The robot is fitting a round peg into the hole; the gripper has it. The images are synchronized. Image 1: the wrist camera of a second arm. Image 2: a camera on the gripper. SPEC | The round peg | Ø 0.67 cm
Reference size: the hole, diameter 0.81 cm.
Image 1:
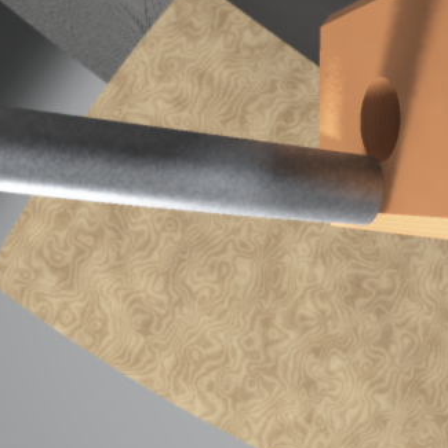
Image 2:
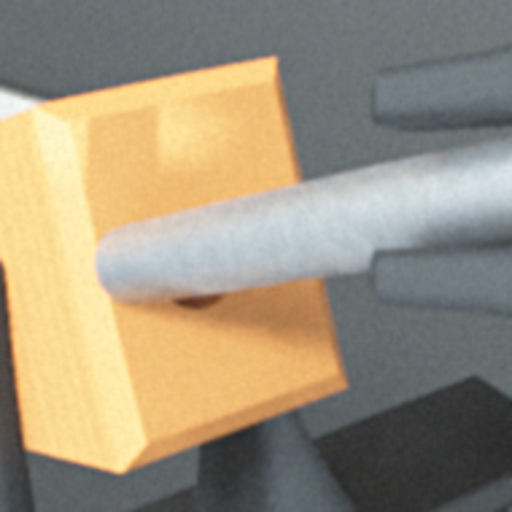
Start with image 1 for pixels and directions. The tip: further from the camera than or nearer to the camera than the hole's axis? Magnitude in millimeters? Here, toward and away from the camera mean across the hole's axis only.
1.3 mm further
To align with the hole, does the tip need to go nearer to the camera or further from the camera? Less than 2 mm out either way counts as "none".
none
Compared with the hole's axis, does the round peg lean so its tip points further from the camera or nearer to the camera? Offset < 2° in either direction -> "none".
nearer
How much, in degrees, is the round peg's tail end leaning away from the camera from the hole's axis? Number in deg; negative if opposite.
3
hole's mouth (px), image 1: (379, 119)
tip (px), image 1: (367, 190)
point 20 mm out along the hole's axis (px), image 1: (171, 116)
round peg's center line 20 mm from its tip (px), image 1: (162, 167)
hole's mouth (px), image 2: (196, 263)
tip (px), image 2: (128, 265)
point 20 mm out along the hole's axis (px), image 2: (320, 255)
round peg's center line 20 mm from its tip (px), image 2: (271, 237)
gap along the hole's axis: 0.6 mm
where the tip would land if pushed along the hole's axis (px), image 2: (125, 266)
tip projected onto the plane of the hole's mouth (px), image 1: (373, 190)
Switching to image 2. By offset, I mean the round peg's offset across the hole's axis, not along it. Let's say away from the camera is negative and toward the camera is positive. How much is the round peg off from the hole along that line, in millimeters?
+6.9 mm
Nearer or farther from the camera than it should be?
nearer
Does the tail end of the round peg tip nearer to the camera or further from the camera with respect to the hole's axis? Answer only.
further
